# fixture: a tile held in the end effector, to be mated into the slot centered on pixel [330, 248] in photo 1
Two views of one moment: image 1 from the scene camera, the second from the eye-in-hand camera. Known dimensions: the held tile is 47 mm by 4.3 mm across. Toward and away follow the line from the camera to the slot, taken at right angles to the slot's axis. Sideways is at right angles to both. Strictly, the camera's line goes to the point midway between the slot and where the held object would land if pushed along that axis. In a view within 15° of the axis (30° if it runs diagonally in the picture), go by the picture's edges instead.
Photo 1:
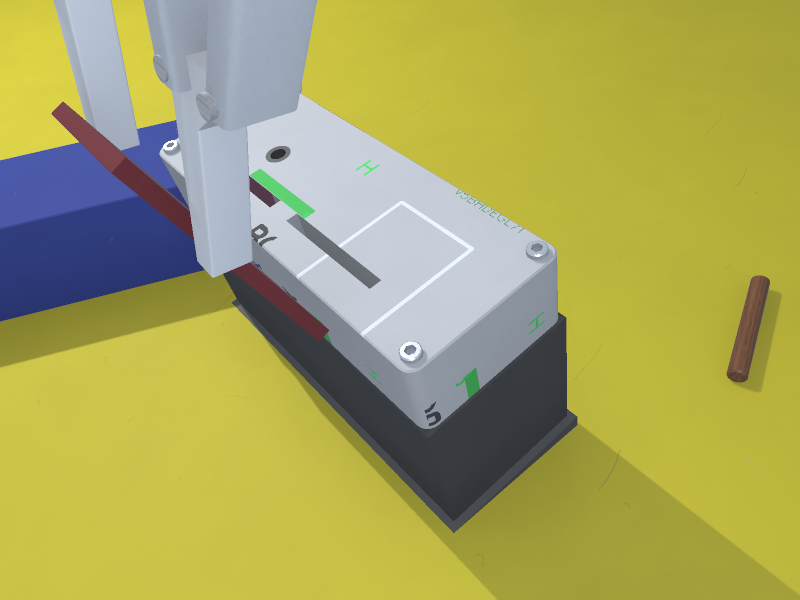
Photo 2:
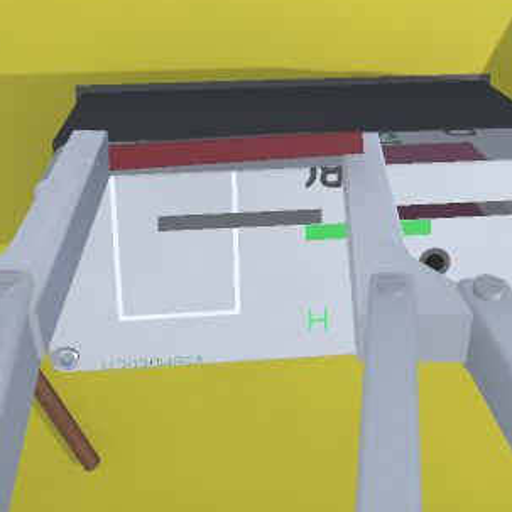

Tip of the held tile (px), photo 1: (284, 299)
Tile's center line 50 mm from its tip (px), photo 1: (163, 199)
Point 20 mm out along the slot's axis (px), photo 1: (313, 203)
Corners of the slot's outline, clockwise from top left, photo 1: (286, 220), (297, 213), (381, 280), (369, 289)
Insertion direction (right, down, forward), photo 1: [0.18, 0.64, 0.75]
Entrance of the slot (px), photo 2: (240, 220)
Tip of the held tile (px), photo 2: (199, 146)
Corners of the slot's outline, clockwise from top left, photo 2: (156, 216), (321, 208), (321, 223), (157, 231)
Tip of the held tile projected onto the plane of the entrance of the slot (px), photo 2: (199, 140)
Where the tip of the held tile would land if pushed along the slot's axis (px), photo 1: (288, 309)

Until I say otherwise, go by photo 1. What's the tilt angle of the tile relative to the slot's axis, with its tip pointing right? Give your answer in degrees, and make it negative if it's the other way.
18.5

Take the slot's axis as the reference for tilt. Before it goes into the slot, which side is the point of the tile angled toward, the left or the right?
It's angled toward the right.

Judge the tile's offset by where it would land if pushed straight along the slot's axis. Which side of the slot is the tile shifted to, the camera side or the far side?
The camera side, 18.2 mm.

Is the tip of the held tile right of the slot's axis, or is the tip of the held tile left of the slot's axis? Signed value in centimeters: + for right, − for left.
-1.96

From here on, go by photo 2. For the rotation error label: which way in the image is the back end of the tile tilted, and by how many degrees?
Right, 7.2°

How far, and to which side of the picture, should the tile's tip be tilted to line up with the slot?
7.2° to the right

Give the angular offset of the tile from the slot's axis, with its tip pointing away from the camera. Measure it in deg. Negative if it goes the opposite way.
17.1

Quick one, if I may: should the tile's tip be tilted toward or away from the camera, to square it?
Toward
